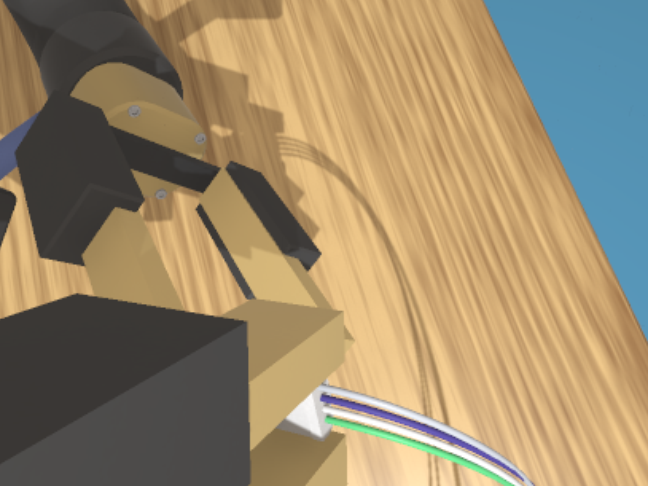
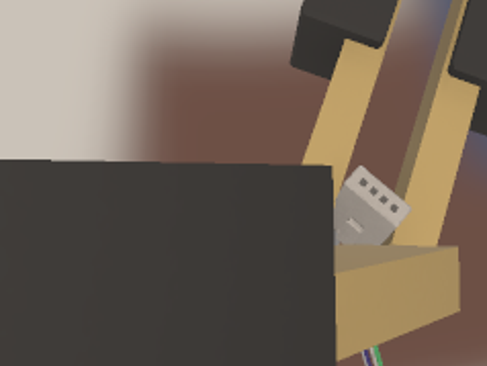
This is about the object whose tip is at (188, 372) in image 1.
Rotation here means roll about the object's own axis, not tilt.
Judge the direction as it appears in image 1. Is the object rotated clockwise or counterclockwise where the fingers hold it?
Counterclockwise
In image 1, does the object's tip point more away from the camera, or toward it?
Away
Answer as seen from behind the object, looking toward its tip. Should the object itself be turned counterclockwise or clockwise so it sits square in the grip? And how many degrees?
Clockwise, 22°
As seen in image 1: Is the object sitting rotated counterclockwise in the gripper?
Yes
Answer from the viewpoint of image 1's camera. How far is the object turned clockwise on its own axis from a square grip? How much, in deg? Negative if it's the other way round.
-22
